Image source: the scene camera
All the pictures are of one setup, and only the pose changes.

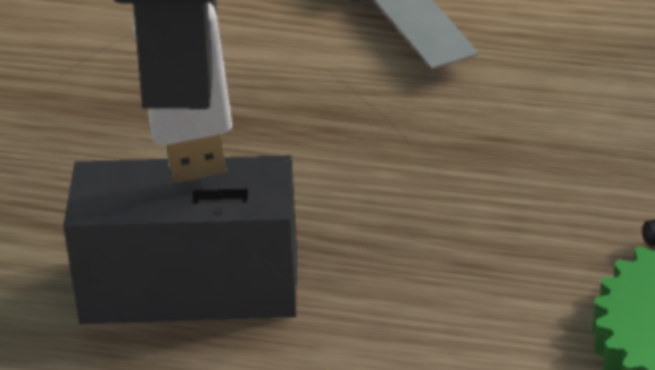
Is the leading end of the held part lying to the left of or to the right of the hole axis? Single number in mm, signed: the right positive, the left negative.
-4.1
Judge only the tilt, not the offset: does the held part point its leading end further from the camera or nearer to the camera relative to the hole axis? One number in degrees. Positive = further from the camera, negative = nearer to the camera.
-1
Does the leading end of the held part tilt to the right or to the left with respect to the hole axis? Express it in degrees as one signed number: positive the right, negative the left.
3
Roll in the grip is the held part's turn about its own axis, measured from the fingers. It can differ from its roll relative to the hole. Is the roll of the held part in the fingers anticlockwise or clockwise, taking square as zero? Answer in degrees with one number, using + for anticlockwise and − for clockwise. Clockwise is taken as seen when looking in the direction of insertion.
12
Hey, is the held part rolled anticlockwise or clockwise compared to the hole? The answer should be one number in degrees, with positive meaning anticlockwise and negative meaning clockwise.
12
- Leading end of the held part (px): (198, 172)

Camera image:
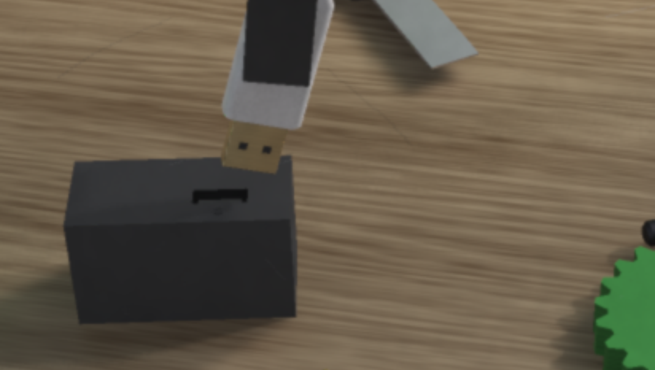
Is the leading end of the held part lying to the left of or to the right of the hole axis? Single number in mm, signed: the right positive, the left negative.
6.6
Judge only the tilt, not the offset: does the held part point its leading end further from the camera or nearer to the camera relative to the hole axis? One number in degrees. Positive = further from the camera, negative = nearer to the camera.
-12
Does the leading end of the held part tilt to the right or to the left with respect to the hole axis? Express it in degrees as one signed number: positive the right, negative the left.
-17
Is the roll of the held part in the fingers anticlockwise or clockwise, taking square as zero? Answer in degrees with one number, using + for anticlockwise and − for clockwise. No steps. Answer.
7
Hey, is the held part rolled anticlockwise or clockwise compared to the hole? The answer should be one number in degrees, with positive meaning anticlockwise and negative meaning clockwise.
7
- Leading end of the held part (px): (247, 165)

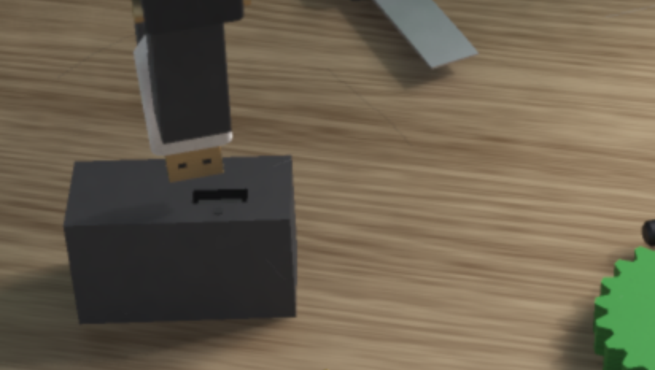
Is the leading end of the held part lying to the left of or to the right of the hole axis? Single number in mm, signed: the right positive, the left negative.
-4.8
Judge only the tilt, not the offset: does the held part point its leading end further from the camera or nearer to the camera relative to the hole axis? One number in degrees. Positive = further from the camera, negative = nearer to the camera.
15
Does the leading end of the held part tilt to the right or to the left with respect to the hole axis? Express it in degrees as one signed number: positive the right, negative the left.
1
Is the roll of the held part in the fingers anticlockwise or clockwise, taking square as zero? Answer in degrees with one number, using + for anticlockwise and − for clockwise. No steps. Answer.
-4
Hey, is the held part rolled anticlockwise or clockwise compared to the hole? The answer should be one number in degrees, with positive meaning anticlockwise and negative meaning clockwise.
11
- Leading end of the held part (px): (195, 170)
